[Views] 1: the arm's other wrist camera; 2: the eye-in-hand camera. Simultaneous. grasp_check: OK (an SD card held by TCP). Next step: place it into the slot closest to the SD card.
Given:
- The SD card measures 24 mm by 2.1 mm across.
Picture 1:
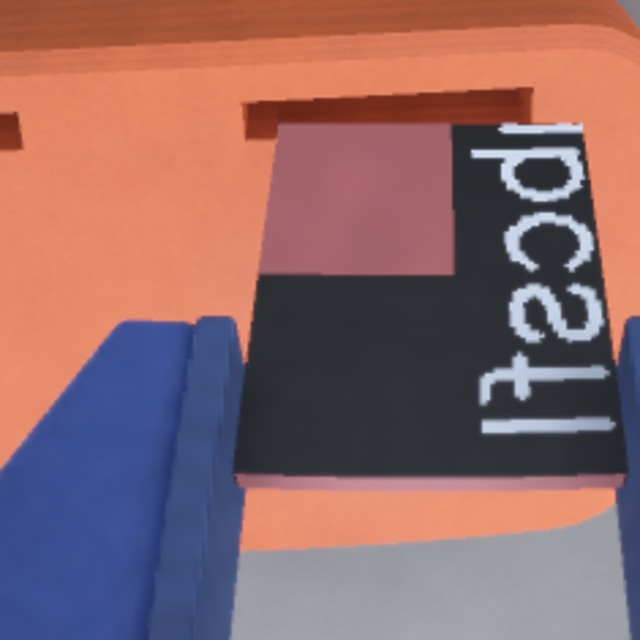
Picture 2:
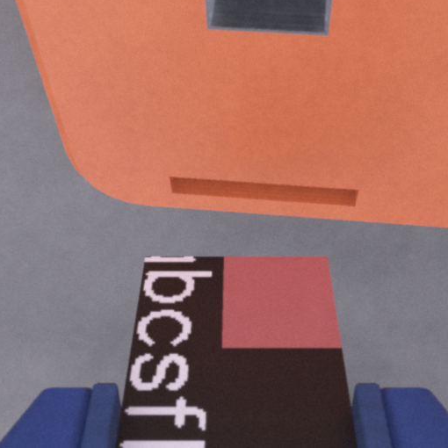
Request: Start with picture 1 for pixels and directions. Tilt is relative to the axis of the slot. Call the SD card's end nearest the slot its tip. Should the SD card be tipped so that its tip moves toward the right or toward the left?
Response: Its tip should move toward the left.

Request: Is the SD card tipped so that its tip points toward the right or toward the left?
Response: Its tip points toward the right.

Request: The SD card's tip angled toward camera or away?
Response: toward

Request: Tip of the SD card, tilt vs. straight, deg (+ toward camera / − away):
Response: 16°

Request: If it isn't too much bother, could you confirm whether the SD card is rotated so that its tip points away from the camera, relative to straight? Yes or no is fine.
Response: No

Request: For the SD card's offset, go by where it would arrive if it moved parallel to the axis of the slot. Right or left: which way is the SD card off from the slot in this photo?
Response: It's off to the right.

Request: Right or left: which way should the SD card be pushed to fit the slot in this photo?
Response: It should be pushed to the left.

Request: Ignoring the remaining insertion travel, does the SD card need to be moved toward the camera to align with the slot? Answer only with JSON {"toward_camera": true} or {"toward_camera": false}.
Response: {"toward_camera": false}
